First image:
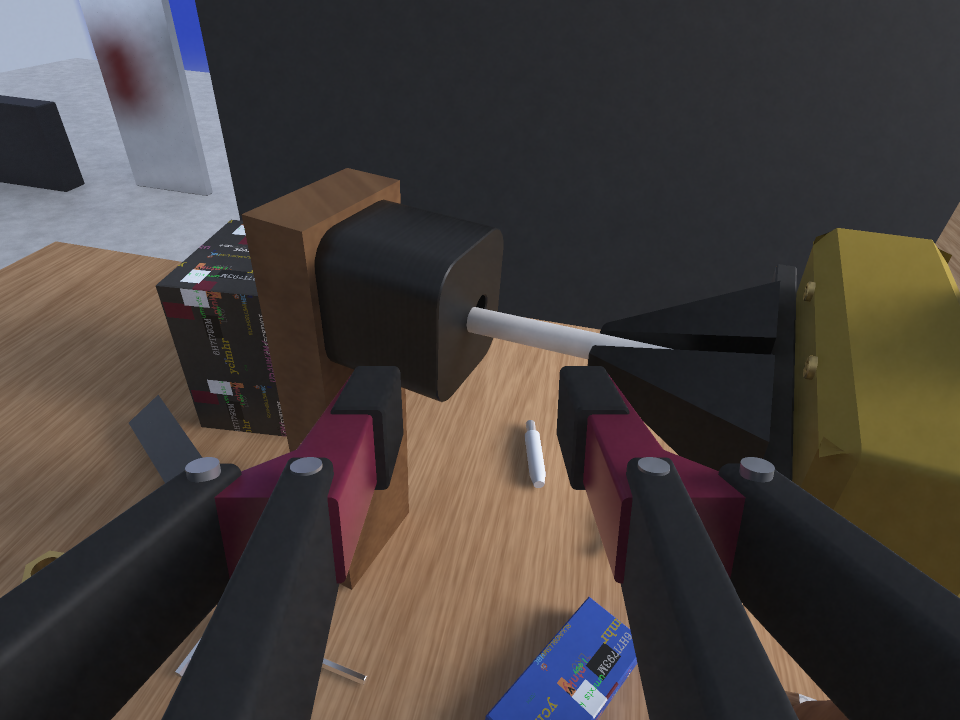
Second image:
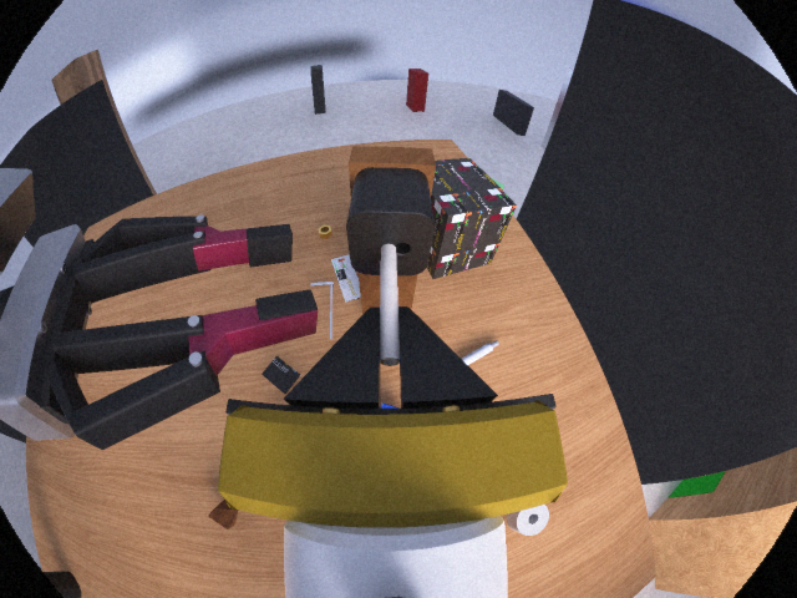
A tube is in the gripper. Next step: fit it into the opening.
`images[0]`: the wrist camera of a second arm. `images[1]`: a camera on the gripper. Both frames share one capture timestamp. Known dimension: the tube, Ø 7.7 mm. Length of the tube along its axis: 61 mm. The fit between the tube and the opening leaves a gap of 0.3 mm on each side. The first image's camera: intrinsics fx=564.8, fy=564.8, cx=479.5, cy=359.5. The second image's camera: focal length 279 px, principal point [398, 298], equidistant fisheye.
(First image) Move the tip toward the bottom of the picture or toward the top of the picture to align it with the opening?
Up

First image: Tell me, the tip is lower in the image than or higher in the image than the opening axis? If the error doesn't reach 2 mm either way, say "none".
Lower

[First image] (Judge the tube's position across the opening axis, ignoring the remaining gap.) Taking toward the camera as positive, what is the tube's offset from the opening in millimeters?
5.8 mm

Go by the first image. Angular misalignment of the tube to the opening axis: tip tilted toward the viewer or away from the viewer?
Away

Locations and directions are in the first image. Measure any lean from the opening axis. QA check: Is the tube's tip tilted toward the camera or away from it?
The tip is tilted 2° away from the camera.

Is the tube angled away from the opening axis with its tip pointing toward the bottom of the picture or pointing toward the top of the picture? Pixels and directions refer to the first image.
Down

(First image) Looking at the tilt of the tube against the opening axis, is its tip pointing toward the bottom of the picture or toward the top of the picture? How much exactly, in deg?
5° down

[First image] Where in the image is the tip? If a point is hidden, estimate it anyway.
[472, 319]

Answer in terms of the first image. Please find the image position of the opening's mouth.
[481, 308]

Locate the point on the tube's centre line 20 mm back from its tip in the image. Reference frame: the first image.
[535, 333]

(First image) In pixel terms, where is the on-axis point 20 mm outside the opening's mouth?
[541, 326]

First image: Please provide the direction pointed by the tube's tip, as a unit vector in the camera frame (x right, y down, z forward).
[-0.91, -0.23, 0.35]

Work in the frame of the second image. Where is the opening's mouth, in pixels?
[402, 249]

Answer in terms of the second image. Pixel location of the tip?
[388, 249]

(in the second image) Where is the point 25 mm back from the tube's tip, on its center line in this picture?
[388, 287]

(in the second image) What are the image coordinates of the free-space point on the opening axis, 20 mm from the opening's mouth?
[403, 280]

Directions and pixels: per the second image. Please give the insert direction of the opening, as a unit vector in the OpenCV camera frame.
[-0.01, -0.84, 0.54]

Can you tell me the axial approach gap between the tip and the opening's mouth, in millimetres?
0.5

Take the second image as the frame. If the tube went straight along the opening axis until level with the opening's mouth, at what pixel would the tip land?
[388, 248]

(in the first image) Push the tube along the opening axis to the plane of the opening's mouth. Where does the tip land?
[470, 319]

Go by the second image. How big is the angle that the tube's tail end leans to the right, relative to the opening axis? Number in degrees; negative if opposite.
+1
